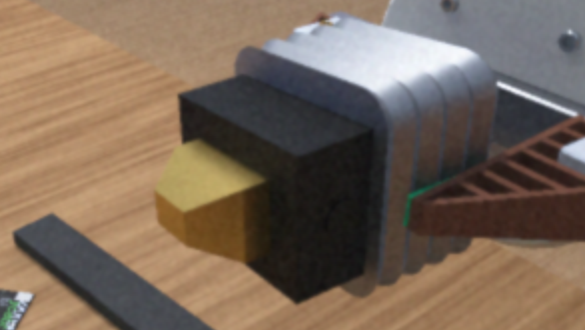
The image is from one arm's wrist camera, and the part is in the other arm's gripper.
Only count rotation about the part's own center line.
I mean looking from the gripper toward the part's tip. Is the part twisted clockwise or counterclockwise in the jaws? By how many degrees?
4.9° clockwise
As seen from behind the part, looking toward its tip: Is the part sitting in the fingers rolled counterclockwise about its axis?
No
